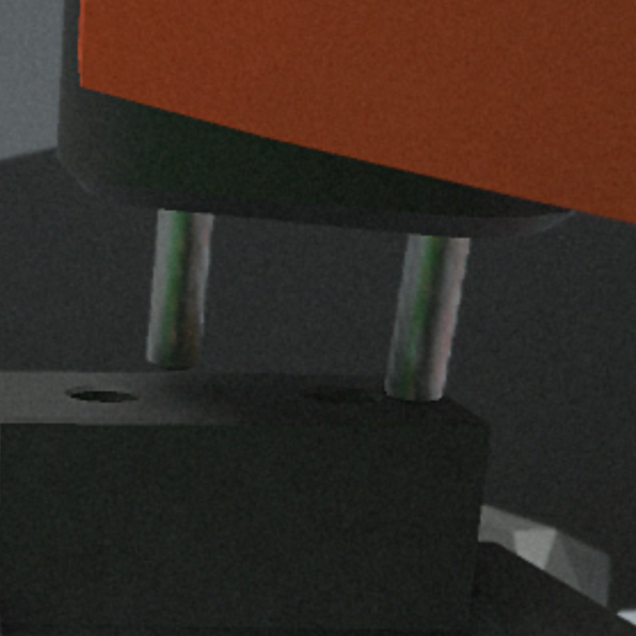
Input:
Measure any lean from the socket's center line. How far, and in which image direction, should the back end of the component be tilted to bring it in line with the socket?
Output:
2° to the left
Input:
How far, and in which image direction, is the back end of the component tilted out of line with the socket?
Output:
2° to the right
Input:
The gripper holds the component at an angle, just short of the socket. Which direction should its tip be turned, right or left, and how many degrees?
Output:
Right, 2 degrees
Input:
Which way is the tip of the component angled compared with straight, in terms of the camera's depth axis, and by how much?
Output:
Away from the camera, 10°
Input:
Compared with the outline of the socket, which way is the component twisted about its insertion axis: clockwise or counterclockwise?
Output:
It's twisted clockwise.
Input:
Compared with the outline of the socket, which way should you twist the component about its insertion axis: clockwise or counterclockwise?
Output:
Twist it counterclockwise.
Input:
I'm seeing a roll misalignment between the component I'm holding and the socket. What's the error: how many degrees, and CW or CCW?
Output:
21° CW
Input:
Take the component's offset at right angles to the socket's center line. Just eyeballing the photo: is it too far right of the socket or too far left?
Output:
It's too far right.
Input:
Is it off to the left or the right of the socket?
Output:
right
